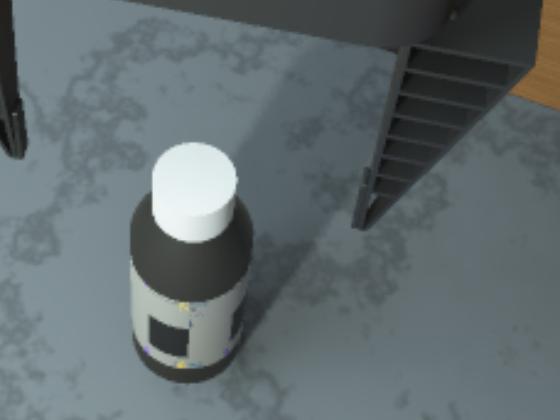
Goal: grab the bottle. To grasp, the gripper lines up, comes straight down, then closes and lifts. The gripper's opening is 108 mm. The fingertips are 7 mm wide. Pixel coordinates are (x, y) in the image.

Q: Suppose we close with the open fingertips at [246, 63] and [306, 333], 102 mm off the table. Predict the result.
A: The fingers miss it, and close on air.
